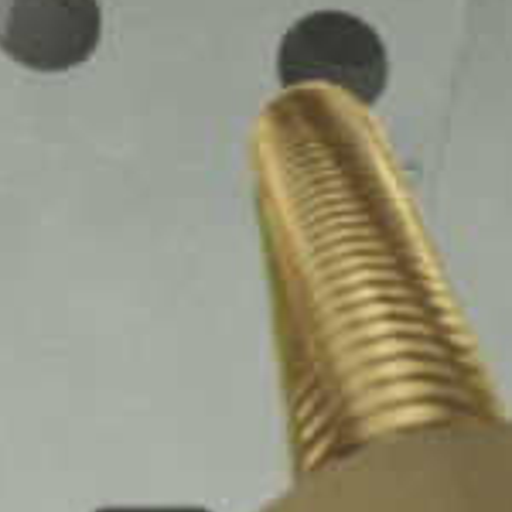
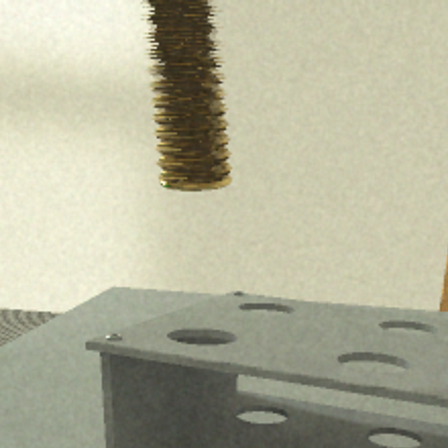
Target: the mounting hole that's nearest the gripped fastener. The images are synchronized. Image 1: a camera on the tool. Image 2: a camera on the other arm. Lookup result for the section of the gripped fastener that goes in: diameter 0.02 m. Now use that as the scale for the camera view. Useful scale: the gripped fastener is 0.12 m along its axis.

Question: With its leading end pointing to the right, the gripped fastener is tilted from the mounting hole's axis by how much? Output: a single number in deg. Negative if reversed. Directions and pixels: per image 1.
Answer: -10
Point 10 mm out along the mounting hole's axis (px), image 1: [328, 80]
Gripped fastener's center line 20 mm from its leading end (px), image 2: [188, 98]
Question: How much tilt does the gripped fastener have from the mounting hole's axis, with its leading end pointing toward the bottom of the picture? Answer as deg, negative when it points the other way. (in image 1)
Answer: -3
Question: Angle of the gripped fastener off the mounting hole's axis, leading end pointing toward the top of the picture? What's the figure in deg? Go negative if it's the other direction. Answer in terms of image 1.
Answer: +3
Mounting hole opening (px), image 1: [332, 67]
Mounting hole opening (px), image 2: [202, 336]
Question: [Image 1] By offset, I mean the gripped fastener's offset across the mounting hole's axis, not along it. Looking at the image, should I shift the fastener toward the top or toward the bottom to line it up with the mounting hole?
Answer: Shift it toward the top of the image.
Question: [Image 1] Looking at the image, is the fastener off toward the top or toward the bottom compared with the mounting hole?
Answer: It's off toward the bottom of the image.
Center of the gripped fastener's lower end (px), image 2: [196, 183]
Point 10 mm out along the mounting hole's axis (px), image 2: [202, 301]
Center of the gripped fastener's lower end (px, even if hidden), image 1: [314, 143]
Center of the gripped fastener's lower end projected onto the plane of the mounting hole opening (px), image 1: [333, 77]
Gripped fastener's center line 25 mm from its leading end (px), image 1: [332, 208]
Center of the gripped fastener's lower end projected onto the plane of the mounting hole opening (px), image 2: [196, 335]
